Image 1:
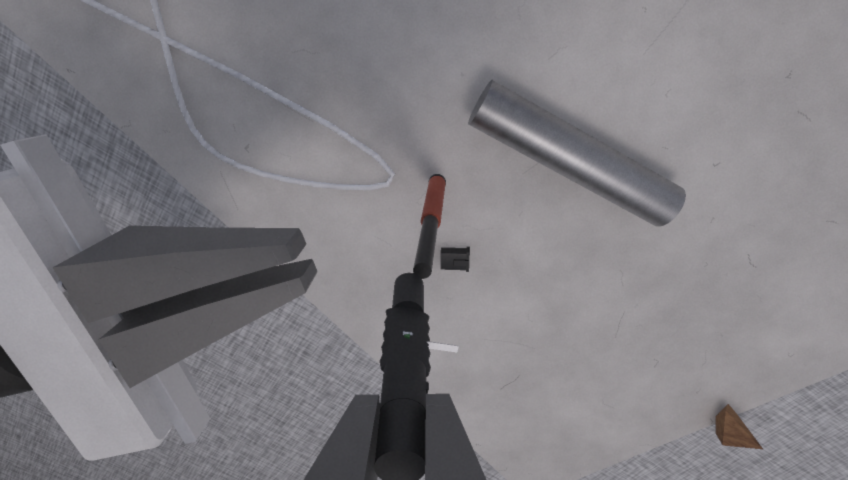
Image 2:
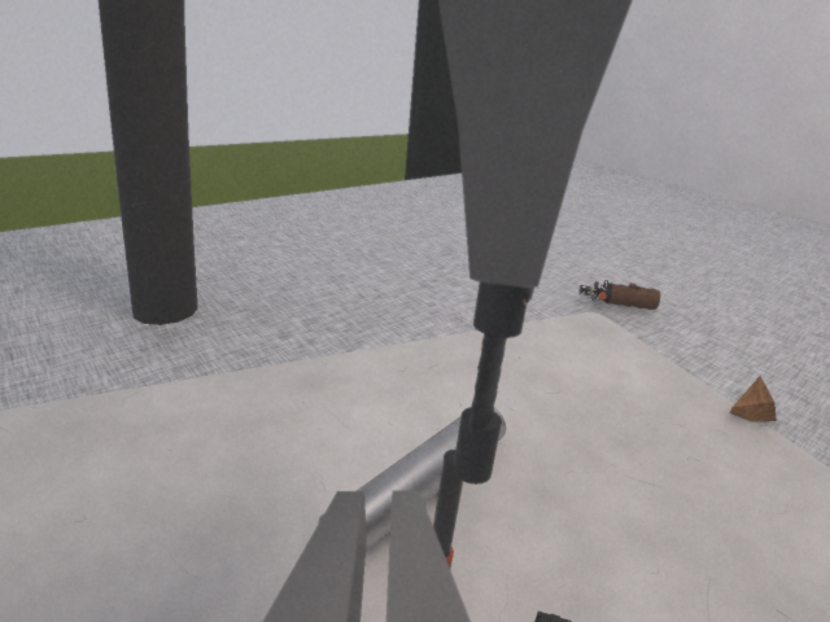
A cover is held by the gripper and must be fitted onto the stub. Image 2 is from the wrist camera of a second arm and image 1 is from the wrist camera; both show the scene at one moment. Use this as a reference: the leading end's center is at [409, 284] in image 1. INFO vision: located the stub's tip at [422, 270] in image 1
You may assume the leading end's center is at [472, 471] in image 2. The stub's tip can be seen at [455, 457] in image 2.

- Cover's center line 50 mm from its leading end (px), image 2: [497, 327]
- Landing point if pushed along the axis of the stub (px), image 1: [409, 283]
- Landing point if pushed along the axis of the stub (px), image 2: [471, 474]
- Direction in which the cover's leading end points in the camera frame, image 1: [-0.02, -0.46, 0.89]
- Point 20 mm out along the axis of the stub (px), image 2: [463, 409]

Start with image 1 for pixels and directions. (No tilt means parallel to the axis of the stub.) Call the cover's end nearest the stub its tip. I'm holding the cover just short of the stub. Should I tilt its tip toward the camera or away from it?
Toward the camera.

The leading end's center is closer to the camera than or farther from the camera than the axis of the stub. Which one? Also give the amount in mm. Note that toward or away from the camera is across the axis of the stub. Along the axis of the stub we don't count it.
Farther, 7.1 mm
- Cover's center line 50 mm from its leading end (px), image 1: [404, 371]

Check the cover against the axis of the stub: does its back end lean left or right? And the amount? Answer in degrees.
Right, 5 degrees
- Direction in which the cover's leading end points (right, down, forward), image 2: [-0.09, 0.91, 0.39]

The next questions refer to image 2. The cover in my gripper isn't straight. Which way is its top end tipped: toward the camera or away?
Away from the camera.

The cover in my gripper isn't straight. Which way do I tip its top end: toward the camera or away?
Toward the camera.
